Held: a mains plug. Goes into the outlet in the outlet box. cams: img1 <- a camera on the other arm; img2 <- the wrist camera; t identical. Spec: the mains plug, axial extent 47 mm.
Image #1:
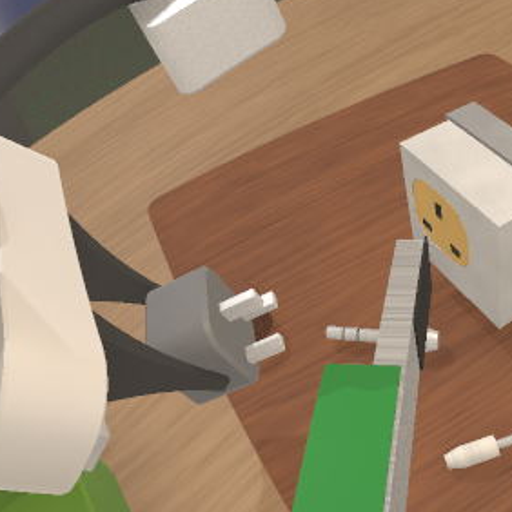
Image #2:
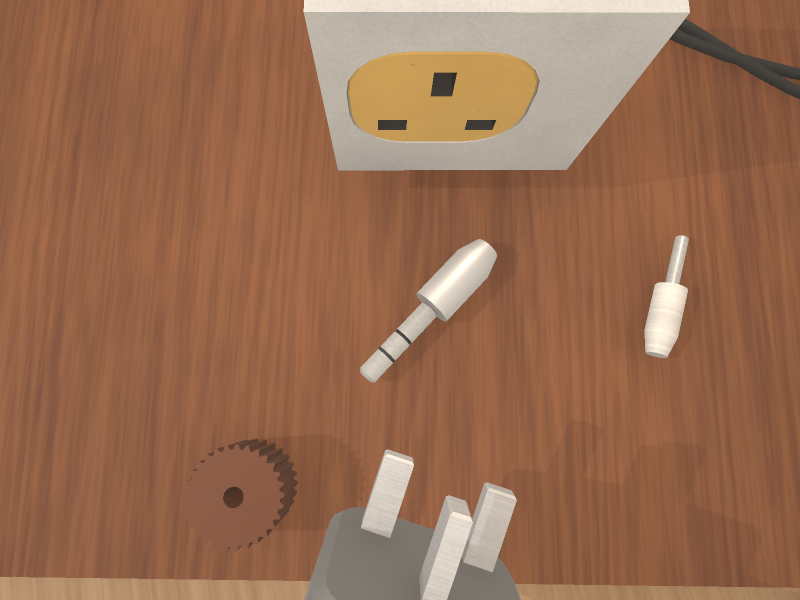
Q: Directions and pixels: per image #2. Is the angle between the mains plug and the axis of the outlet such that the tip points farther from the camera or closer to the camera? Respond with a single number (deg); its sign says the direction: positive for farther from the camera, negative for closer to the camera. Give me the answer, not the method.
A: -9.6
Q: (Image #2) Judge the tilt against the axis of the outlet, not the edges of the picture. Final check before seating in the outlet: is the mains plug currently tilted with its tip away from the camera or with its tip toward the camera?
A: It is tilted with its tip 9.6° toward the camera.
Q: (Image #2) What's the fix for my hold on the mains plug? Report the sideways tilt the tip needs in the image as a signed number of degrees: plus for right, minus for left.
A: -19.9°
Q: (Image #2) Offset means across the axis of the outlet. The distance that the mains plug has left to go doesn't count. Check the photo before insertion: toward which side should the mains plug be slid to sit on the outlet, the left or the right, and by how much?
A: The left, 0.9 mm
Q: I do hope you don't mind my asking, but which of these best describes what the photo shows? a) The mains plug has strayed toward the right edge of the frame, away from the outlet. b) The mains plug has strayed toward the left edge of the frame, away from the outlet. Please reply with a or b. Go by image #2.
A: a
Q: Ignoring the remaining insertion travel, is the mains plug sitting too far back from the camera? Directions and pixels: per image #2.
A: No.
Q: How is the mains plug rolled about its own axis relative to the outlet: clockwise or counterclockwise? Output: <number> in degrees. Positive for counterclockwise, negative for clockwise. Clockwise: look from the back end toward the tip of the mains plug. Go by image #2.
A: -0.3
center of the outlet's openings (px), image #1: [439, 223]
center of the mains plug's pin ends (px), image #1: [267, 307]
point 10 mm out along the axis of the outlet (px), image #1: [421, 233]
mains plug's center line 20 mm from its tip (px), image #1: [225, 326]
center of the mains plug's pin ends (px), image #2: [455, 489]
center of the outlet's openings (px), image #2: [439, 104]
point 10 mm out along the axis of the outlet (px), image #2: [441, 144]
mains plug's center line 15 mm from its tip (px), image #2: [430, 564]
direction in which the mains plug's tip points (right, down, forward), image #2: [0.31, -0.95, -0.02]
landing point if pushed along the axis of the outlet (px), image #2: [443, 85]
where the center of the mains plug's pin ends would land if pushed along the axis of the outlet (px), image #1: [438, 211]
